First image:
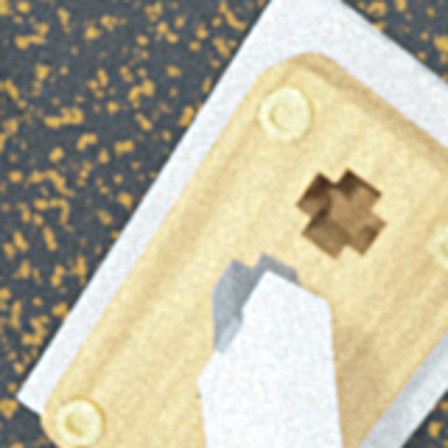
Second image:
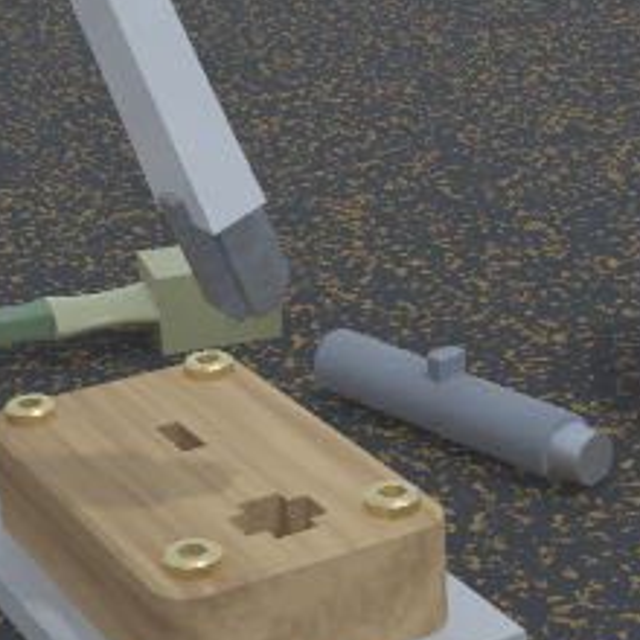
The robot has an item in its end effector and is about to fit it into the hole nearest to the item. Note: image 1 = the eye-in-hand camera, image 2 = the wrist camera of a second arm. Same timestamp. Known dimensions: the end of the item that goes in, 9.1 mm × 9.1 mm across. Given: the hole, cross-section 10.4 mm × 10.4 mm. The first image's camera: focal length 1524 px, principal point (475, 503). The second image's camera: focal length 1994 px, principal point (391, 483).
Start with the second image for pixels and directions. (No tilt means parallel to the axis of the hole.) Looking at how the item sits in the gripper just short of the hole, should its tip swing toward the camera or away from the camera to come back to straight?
Its tip should swing 9° toward the camera.

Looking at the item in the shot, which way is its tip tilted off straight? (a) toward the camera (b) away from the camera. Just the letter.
b

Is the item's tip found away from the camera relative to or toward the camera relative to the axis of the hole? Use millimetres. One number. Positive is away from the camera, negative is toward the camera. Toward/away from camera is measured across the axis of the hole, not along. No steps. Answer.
5.2

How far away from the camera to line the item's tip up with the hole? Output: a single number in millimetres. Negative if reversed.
-5.2

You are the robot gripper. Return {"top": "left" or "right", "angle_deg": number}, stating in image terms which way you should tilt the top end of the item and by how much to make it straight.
{"top": "right", "angle_deg": 17}

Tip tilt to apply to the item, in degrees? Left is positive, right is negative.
+17°
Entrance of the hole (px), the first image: (341, 214)
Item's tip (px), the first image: (257, 284)
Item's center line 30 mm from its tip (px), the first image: (271, 423)
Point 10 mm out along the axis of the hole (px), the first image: (323, 231)
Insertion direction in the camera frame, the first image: [0.12, -0.37, 0.92]
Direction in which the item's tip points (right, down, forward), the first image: [-0.16, -0.54, 0.82]
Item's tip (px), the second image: (256, 304)
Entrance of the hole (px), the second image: (277, 515)
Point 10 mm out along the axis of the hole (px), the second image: (271, 435)
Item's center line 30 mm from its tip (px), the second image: (149, 68)
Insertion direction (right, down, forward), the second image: [0.04, 0.90, 0.44]
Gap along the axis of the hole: 23.7 mm
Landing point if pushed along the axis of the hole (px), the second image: (271, 495)
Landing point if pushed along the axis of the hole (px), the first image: (306, 237)

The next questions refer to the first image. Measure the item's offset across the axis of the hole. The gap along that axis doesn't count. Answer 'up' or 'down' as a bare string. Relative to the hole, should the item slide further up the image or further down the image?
up
